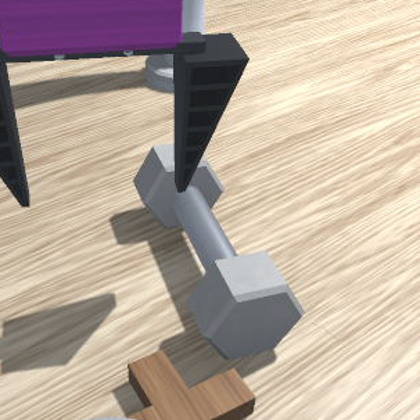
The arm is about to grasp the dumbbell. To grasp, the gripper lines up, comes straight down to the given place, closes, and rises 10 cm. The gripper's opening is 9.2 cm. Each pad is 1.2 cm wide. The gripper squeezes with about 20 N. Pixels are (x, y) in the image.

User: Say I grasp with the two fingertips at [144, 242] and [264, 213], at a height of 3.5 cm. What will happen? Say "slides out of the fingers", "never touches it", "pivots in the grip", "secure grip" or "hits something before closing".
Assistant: slides out of the fingers
